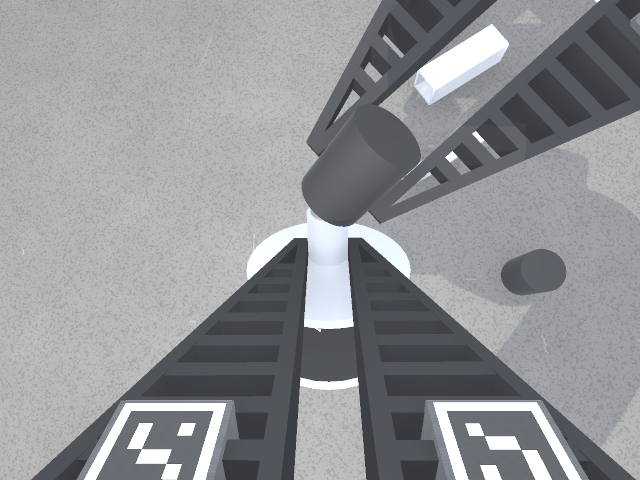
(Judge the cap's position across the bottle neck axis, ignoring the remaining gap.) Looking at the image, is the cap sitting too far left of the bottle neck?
No

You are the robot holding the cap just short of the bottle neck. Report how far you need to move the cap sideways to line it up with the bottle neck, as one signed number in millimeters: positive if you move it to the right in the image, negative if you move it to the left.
-1 mm

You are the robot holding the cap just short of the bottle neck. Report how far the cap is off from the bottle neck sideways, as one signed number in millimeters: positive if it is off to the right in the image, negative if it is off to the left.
+1 mm

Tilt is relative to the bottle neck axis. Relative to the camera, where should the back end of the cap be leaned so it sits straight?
Away from the camera

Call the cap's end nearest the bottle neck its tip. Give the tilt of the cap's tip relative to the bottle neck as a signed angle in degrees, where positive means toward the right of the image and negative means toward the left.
-32°

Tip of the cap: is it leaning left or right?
Left.

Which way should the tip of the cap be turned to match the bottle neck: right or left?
Right

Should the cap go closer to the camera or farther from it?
Farther

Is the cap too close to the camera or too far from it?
Too close
